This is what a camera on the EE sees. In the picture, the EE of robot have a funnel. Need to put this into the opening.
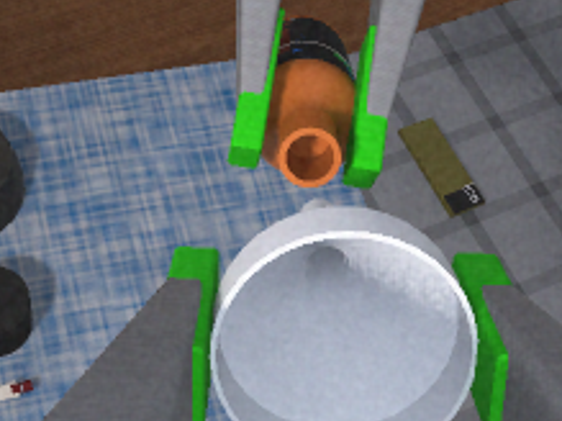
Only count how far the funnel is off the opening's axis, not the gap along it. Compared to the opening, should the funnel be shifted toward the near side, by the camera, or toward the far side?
Toward the near side, 4 mm.
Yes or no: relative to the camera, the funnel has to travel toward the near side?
Yes
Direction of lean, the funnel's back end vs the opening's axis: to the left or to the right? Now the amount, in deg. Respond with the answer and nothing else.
right, 1 degree
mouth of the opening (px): (309, 158)
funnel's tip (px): (318, 217)
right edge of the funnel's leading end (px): (337, 214)
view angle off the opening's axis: 16 degrees
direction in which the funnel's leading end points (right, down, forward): [0.00, -0.38, 0.92]
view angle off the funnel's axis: 20 degrees
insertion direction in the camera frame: [0.03, -0.38, 0.92]
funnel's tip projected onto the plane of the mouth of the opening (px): (313, 175)
